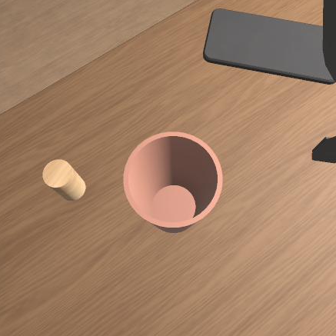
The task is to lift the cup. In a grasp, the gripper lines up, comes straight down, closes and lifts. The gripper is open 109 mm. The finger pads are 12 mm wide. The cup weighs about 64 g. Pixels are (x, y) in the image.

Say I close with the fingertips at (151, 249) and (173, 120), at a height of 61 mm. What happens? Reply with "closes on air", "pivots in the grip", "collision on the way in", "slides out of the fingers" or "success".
success
